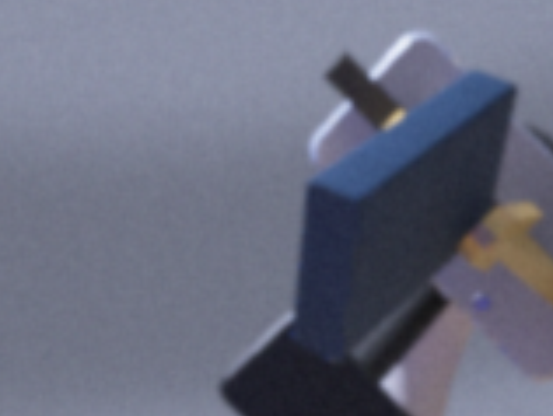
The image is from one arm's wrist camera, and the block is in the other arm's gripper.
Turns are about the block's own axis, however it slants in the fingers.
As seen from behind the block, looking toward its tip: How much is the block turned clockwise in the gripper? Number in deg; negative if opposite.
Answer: 26
